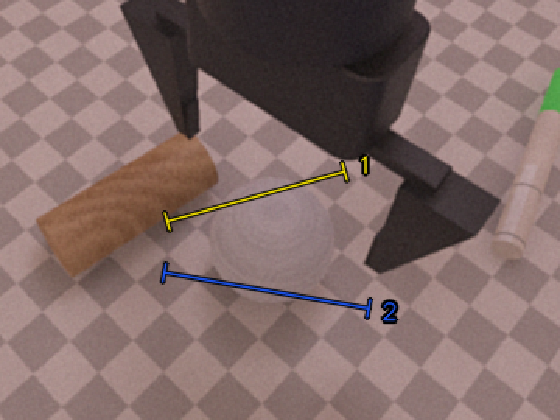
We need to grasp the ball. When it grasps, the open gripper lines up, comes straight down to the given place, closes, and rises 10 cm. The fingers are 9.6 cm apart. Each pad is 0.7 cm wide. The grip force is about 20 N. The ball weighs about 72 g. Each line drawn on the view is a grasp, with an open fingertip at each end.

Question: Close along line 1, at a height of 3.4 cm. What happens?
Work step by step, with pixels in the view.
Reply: Open fingertips: [167, 221] and [344, 171]
Way in: clear.
The fingers overlap it by 2.0 cm from their tips.
They meet a corner or a slope.
That's too steep for friction to hold.
Answer: It slips out as the fingers close.
